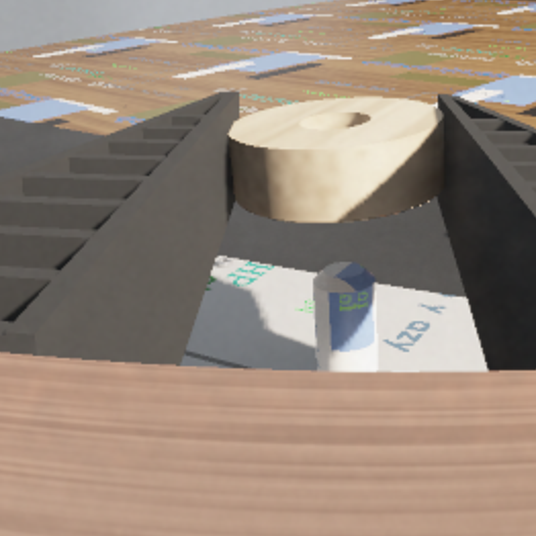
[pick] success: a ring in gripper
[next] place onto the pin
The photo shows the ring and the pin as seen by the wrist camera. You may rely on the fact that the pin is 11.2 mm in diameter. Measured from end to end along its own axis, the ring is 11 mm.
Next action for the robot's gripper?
Shift the ring 4.5 mm away from the viewer. Then push it straight on.
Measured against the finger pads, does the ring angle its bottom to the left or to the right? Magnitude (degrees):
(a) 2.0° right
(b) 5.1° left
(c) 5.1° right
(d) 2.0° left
c
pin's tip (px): (343, 269)
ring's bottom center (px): (340, 187)
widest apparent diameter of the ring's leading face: 211 px
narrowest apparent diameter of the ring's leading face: 64 px
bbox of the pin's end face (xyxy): [323, 262, 363, 277]
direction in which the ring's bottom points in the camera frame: [0.08, 0.98, 0.21]
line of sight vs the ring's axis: 72.4°
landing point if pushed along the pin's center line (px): (344, 279)
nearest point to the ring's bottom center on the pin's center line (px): (340, 179)
